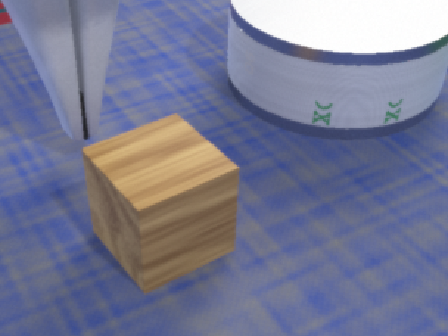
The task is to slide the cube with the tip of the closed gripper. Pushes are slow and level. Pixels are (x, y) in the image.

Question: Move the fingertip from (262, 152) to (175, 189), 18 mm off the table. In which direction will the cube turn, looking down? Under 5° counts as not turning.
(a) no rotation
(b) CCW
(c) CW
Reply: a

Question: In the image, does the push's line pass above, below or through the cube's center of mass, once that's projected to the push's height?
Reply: Through it

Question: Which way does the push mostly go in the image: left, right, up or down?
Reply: left
